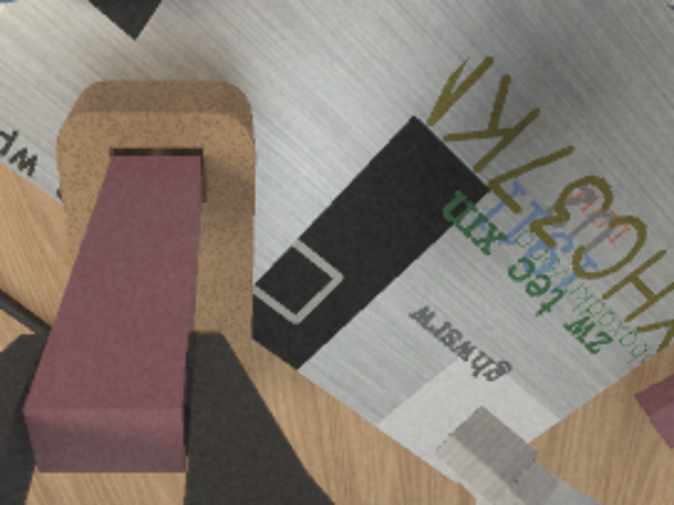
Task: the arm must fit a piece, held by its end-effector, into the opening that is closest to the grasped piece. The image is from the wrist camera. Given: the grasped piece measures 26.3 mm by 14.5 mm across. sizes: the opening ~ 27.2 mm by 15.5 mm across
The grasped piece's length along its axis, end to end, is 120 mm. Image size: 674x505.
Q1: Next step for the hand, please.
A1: It's lined up and straight, so slide it straight in.
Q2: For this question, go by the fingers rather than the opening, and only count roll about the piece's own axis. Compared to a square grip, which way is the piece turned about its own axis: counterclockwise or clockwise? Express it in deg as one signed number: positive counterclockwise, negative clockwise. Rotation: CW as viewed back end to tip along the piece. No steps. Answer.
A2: 0
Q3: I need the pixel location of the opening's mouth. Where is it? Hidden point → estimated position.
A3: x=159, y=175
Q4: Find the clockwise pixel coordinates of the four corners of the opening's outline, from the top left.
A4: x=112, y=149, x=202, y=149, x=203, y=199, x=117, y=199
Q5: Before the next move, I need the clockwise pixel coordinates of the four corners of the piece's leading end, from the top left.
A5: x=111, y=156, x=200, y=156, x=201, y=203, x=116, y=203
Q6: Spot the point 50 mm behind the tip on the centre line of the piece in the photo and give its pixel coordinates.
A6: x=143, y=256
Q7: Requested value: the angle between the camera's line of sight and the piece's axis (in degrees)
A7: 21 degrees
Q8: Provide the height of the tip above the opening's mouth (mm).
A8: 5.5 mm
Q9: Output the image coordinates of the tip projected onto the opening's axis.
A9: x=157, y=181
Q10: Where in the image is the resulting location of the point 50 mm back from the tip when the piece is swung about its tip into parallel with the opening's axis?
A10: x=142, y=255
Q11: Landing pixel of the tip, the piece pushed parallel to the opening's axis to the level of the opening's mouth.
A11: x=159, y=174
